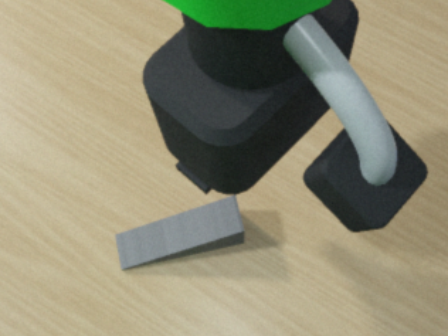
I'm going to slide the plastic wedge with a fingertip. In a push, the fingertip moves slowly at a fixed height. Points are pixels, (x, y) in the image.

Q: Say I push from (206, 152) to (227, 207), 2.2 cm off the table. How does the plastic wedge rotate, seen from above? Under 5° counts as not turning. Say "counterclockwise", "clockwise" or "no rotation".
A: clockwise

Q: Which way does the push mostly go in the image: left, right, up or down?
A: down
